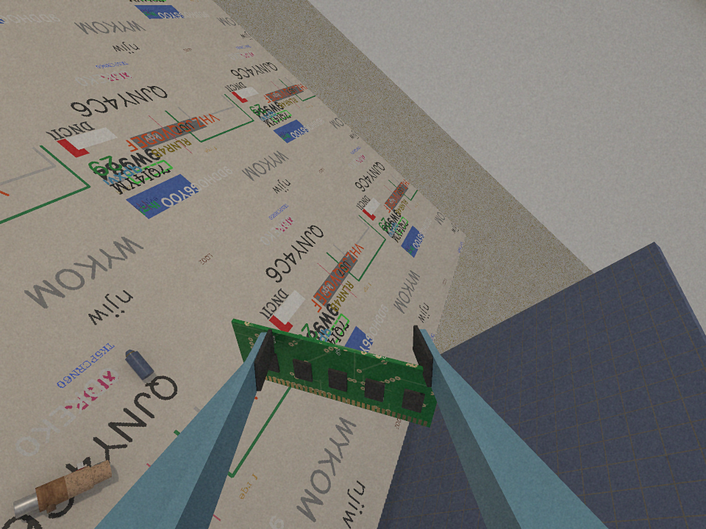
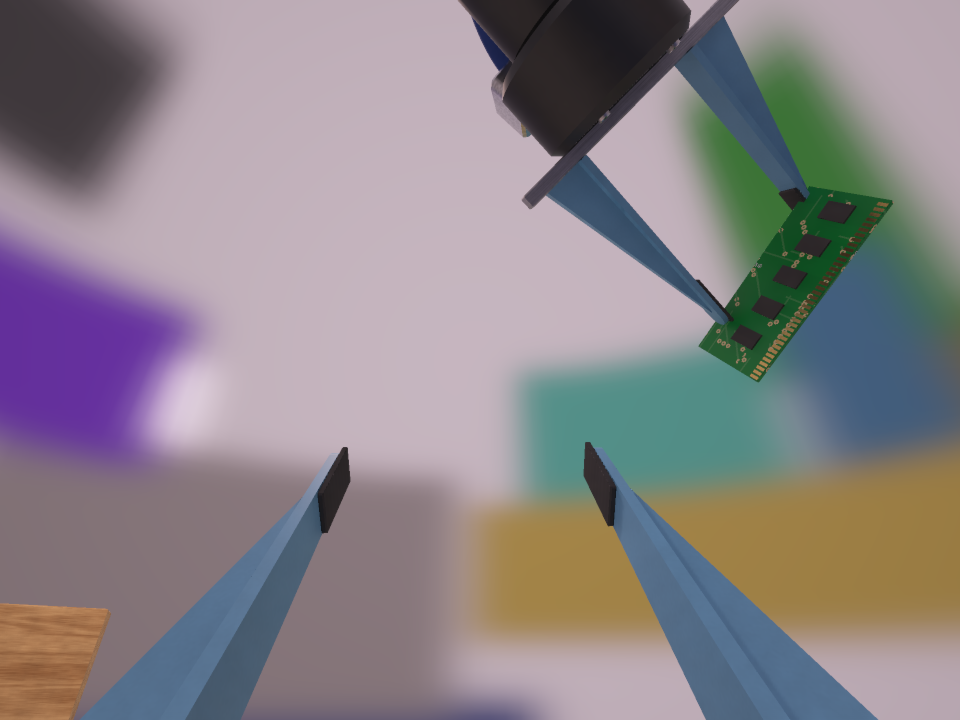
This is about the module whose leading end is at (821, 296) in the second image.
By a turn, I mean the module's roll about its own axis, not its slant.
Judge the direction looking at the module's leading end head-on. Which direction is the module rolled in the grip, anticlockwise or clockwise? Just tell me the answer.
Anticlockwise
